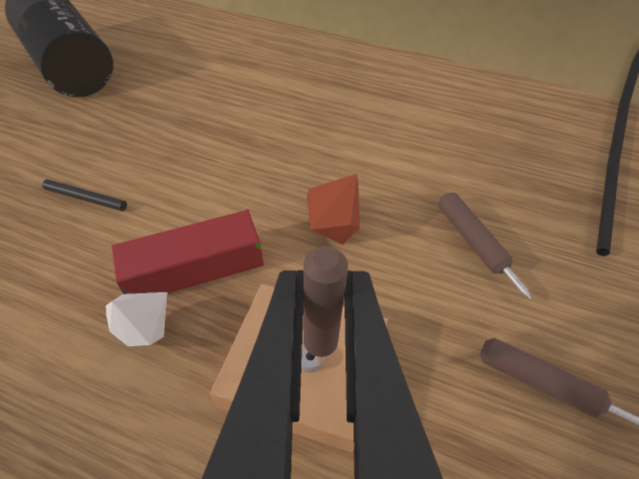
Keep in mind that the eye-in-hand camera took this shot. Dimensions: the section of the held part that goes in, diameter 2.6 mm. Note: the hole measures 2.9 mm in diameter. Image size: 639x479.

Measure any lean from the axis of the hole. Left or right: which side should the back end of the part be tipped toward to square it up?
Left
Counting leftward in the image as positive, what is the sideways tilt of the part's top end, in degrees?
-1.7°
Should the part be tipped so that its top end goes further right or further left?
left
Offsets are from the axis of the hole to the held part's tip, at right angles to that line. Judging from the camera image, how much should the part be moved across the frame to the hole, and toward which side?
2.5 mm toward the left
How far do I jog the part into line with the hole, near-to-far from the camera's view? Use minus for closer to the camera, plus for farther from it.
+5.5 mm
